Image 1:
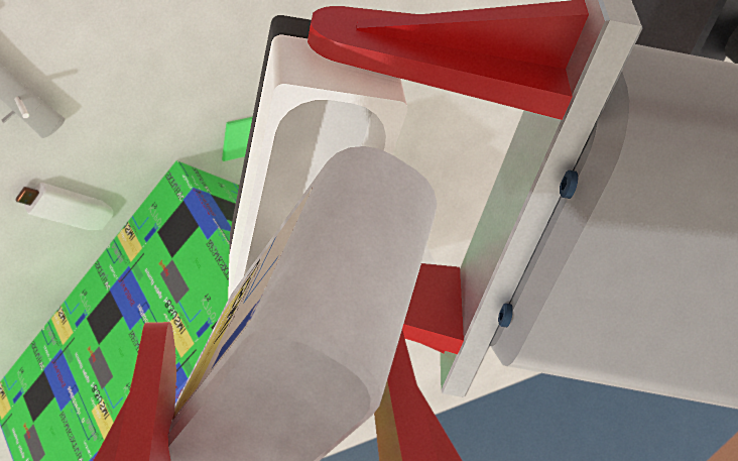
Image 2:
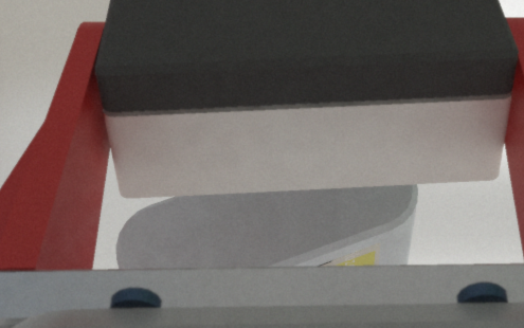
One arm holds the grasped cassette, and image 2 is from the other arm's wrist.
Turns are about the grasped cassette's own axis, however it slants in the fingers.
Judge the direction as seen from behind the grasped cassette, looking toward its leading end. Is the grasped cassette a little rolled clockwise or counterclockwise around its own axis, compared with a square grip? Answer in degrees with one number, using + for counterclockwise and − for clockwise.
-28
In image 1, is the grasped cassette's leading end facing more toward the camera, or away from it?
away
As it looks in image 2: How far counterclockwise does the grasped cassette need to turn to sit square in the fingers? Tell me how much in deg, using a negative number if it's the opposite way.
-28
